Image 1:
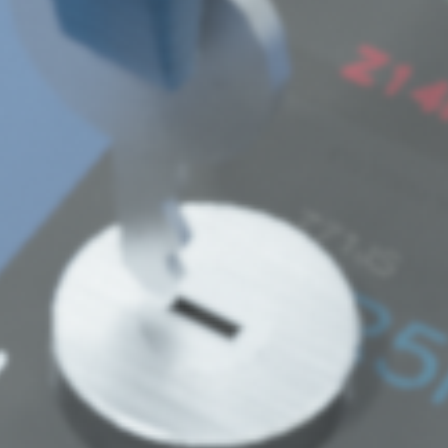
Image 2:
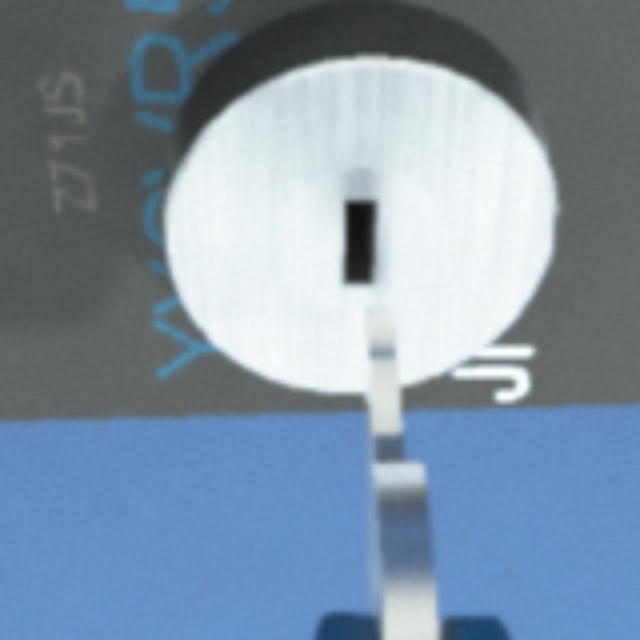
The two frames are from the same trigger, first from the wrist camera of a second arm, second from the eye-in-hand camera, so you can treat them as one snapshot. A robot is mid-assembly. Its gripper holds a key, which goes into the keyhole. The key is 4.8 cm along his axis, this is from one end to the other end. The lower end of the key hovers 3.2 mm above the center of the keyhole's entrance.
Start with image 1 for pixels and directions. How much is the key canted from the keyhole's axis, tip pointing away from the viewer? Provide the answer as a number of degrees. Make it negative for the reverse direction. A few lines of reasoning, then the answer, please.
If it were straight, the key would be seen about 39° from end-on
It's seen about 42° from end-on
Its rear end leans 42 - 39 = 3° away from the viewer, so its tip points toward the viewer
Final answer: -3
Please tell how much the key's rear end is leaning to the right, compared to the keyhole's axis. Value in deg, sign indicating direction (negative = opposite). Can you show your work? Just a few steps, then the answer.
Tip at (159, 289)
20 mm back along its center line: (152, 147)
If it were straight, that would be at (166, 155)
The difference has a component of 14.7 px to the left
At about 10.63 px/mm, that's 14.7 / 10.63 = 1.4 mm
Its rear end leans asin(1.4 / 20) = 4° that way, so its tip points to the right
Final answer: -4
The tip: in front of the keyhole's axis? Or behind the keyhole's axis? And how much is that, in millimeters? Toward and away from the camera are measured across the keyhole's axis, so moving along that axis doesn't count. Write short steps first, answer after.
Image 1: tip at (159, 289), keyhole at (204, 318)
Image 2: tip at (378, 315), keyhole at (359, 243)
Let g be the gap along the axis, d the offset away from image 1's camera, and s the offset to the right in image 1
s ≈ -4.7 mm
In image 1 it looks 2.7 mm out along the axis: 0.62 g + 0.78 d + 0.01 s = 2.7
In image 2 it looks 1.0 mm across the axis (right is positive): -0.92 d - 0.39 s = 1.0
Solving: g = 3.3 mm, d = 0.9 mm
Final answer: 0.9 mm behind
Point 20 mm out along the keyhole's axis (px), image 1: (214, 188)
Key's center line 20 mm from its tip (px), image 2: (390, 507)
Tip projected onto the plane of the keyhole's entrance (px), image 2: (375, 290)
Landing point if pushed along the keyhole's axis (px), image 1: (158, 308)
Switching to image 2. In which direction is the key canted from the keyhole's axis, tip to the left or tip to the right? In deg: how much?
1° right
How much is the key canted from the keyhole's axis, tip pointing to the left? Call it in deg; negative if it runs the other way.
-1
